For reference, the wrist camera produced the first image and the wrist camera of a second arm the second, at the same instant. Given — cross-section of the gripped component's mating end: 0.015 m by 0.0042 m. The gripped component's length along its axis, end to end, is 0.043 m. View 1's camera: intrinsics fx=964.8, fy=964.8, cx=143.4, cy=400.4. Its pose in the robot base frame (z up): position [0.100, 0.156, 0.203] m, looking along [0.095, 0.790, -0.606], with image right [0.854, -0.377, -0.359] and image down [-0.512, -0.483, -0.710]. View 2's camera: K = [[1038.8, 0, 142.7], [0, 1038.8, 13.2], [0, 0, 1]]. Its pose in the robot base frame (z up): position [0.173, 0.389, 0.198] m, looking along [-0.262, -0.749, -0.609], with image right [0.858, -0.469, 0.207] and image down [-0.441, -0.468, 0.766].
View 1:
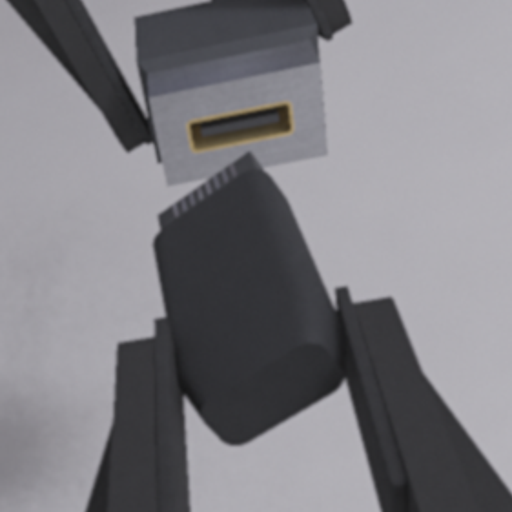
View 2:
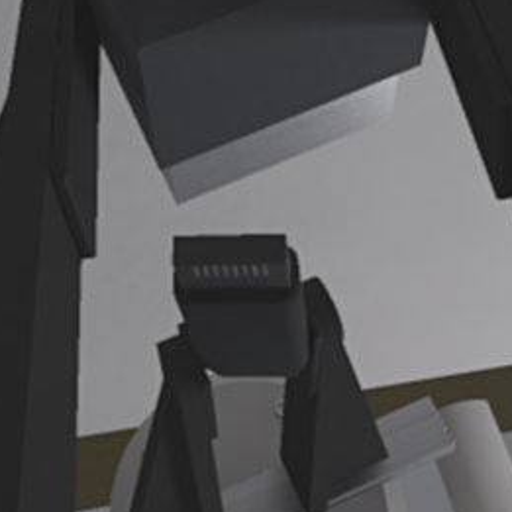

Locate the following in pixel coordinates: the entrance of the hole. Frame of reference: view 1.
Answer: x=240, y=127
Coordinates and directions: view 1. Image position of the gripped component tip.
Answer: x=210, y=194
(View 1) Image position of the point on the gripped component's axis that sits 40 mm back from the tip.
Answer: x=265, y=376
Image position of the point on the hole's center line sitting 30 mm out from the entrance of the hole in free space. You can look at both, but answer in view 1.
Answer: x=263, y=226
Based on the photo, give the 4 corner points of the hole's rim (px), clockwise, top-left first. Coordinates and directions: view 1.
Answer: x=188, y=123, x=288, y=103, x=291, y=131, x=193, y=150
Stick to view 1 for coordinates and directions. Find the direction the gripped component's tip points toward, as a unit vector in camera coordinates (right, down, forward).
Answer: [-0.08, -0.62, 0.78]
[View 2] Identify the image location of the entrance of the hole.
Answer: x=255, y=107
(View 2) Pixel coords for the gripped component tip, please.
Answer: x=228, y=248
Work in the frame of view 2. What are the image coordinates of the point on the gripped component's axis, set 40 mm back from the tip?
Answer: x=254, y=348
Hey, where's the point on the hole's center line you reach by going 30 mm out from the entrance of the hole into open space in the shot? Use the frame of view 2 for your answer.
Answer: x=259, y=222
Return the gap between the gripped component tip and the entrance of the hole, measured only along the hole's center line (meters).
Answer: 0.0256 m
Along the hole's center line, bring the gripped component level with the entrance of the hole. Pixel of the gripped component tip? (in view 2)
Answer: x=220, y=152
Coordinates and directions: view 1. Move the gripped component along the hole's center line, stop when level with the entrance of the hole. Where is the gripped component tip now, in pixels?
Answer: x=198, y=113
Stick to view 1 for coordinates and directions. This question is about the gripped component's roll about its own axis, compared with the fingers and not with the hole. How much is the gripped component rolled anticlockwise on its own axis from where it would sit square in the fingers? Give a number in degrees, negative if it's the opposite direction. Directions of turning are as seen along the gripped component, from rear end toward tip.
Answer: 24.6
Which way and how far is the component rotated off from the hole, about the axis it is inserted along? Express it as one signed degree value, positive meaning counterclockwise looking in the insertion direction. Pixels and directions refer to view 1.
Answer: +24.7°
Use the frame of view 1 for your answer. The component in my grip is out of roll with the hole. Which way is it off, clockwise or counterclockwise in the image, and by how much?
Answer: Counterclockwise, by 24.7°.
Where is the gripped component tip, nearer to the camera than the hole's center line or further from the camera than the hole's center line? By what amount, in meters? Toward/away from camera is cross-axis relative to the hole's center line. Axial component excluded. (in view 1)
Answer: nearer, 0.0038 m
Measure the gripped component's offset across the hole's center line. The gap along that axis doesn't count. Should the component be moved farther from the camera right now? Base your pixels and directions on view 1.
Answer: Yes
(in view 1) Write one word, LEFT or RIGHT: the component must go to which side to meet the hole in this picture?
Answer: RIGHT
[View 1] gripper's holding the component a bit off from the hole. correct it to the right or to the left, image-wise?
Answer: to the right
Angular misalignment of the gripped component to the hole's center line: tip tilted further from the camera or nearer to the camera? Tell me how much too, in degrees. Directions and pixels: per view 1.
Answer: further, 0.6°
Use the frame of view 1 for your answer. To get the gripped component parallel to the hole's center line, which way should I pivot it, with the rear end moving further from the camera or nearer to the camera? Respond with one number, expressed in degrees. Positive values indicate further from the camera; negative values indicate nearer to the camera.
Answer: 0.6
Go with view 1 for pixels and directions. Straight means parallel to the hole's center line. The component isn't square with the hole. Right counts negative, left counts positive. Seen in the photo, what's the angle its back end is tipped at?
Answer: -3.8°
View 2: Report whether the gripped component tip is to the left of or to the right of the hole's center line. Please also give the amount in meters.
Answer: left, 0.0042 m
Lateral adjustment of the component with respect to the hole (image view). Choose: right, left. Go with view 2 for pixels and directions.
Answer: Right
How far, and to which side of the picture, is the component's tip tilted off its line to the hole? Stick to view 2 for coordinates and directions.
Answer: 3.8° to the left
